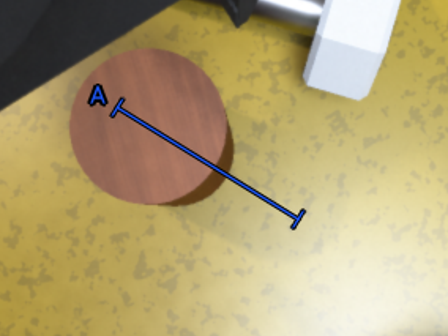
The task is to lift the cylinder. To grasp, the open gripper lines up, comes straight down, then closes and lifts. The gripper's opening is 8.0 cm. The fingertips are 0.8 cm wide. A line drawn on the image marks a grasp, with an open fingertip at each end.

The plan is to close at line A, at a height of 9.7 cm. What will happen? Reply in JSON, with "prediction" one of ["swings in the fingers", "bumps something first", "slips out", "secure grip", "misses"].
{"prediction": "bumps something first"}
